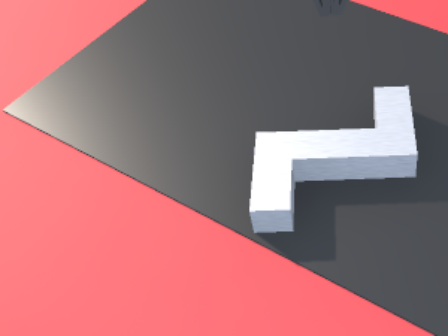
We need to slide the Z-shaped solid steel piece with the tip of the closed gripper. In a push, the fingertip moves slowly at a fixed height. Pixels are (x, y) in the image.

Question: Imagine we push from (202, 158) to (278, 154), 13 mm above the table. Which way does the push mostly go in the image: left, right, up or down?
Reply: right

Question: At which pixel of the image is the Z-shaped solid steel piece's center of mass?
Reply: (336, 154)

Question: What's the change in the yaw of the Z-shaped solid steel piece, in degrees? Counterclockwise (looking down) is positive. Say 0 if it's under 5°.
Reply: 0
